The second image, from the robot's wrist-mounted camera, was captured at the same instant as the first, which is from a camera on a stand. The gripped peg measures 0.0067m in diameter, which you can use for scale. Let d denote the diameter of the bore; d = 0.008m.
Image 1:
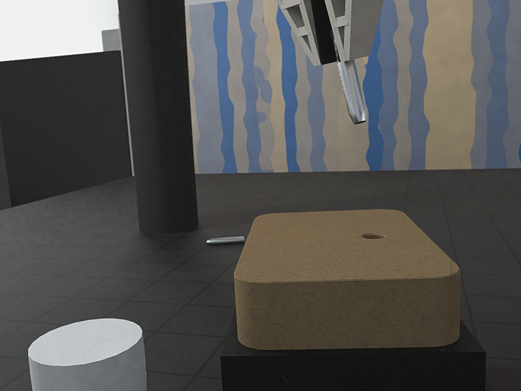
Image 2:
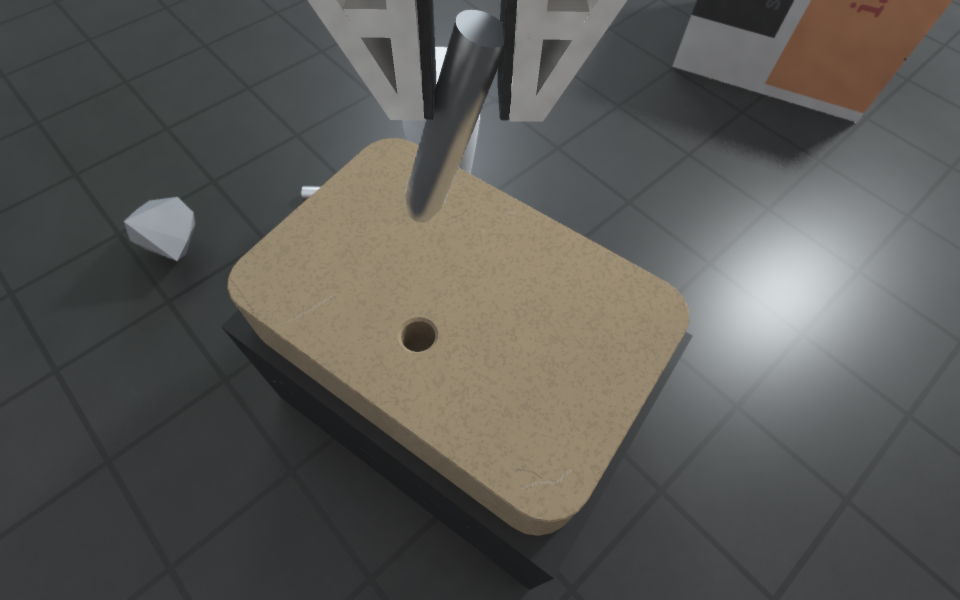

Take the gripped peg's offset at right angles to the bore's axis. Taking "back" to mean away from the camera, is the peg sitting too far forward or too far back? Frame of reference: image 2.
too far back

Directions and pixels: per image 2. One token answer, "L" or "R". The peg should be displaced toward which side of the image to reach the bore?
L

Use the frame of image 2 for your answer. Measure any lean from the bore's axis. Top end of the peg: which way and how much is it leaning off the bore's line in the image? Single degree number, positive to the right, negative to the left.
16°

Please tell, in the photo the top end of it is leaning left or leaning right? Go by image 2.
right

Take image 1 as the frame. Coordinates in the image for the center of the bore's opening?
(374, 235)

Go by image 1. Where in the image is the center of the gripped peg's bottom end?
(360, 122)

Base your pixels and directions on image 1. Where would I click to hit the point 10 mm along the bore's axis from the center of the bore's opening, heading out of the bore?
(373, 209)

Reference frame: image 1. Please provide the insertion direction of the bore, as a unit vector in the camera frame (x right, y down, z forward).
[0.05, 0.99, 0.16]

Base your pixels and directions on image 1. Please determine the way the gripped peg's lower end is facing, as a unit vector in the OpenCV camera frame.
[0.21, 0.98, -0.08]

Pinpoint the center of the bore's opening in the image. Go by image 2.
(418, 334)

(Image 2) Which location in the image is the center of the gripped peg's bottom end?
(420, 211)

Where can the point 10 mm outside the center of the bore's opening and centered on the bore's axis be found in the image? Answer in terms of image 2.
(414, 314)

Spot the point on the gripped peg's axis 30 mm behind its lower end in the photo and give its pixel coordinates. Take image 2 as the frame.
(470, 65)

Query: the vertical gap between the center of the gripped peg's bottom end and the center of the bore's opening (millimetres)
41.9 mm

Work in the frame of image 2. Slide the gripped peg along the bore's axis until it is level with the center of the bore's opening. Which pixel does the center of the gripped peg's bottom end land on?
(432, 324)

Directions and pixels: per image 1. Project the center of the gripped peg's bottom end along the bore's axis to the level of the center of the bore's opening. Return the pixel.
(362, 235)
